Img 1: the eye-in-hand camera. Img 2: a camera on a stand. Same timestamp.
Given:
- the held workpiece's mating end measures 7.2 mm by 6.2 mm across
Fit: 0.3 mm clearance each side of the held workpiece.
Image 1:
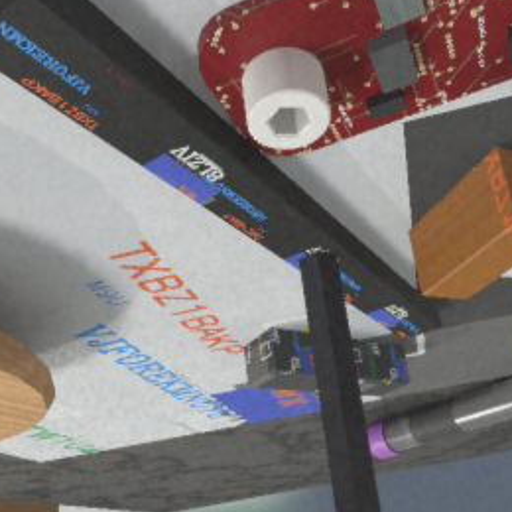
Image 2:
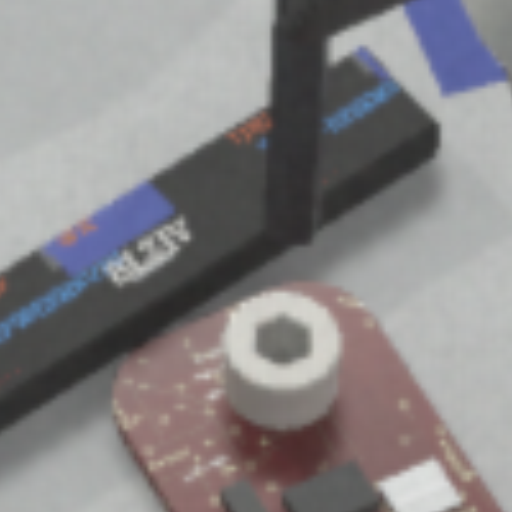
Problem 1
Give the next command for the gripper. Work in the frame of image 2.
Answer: Twist the held workpiece 16 deg counterclockwise, as seen from its rear end. Shift the held workpiece 1 mm away from the camera. Then slide it straight in.
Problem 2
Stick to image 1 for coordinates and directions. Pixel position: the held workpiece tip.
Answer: (318, 259)
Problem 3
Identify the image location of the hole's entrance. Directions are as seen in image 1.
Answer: (289, 122)
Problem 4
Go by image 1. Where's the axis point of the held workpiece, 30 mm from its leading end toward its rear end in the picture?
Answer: (346, 439)
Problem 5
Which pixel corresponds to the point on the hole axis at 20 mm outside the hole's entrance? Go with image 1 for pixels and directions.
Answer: (304, 218)
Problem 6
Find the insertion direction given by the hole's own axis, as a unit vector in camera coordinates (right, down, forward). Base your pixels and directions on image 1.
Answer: [-0.14, -0.93, 0.33]
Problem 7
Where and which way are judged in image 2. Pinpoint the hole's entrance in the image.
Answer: (282, 340)
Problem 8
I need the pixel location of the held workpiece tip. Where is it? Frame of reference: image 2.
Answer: (291, 227)
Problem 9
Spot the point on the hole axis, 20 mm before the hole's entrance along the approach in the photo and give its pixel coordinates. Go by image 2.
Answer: (286, 255)
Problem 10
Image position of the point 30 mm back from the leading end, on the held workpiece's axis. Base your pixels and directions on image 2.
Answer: (298, 90)
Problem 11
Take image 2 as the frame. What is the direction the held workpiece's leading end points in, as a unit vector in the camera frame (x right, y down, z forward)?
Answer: [0.09, 0.60, 0.80]
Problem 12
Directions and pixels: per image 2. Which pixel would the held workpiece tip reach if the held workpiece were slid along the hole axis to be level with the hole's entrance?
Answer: (284, 347)
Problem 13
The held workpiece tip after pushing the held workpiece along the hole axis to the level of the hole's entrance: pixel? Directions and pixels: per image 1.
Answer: (296, 121)
